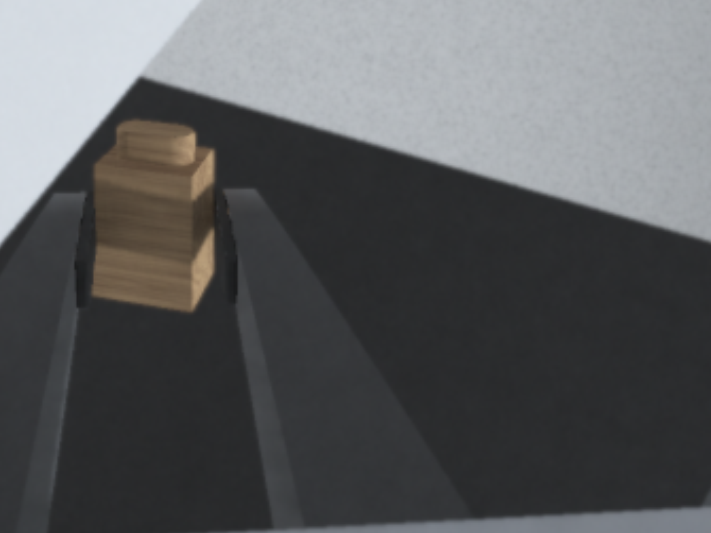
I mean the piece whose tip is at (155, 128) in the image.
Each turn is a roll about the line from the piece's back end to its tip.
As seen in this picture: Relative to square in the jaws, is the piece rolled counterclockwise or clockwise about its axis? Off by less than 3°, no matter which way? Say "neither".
clockwise
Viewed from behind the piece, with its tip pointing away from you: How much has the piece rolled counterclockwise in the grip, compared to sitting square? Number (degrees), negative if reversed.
19
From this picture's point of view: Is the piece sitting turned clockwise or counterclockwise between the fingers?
clockwise
